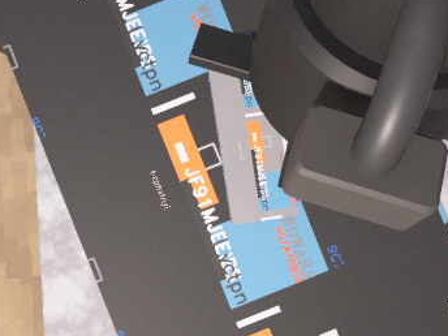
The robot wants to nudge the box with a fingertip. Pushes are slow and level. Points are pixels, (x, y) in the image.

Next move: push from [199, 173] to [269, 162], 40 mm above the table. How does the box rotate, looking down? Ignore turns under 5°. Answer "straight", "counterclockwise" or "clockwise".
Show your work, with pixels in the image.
In the image, it goes mostly right.
The center of mass is at [251, 142].
The push's line passes below the center of mass.
Pushing right, below the center of mass, turns it counterclockwise.
Answer: counterclockwise
